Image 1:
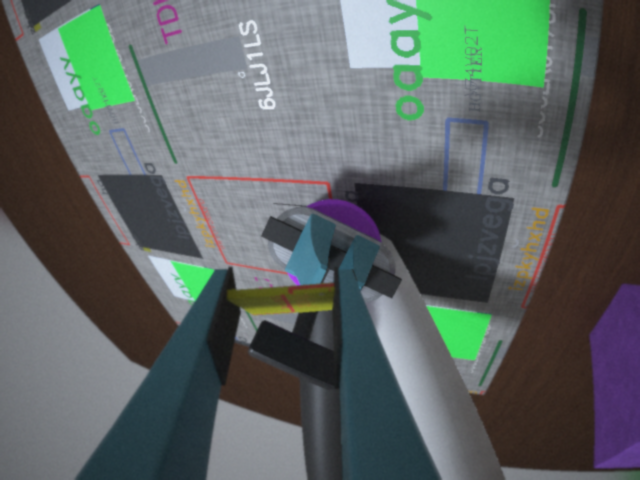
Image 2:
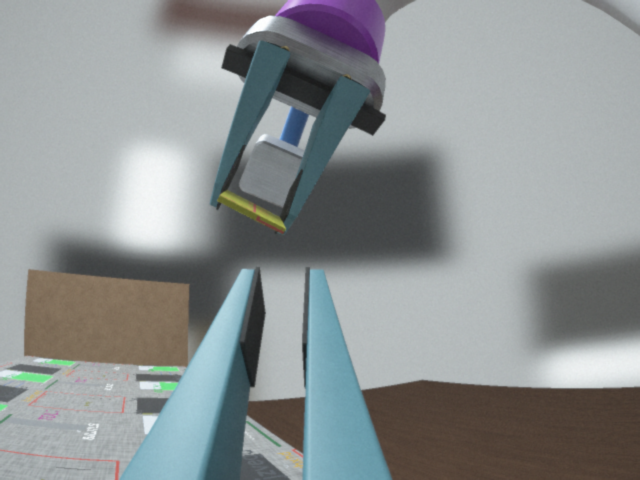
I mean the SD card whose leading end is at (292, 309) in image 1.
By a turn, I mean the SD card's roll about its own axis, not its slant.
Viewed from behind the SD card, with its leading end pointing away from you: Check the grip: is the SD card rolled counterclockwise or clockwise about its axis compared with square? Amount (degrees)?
5 degrees counterclockwise
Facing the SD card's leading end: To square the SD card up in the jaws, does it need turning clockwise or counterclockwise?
Counterclockwise
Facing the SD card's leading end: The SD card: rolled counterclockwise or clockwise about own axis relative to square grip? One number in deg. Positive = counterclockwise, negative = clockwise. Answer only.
-5
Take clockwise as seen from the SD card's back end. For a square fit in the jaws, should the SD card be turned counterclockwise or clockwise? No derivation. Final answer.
Clockwise
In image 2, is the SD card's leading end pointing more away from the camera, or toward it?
Toward
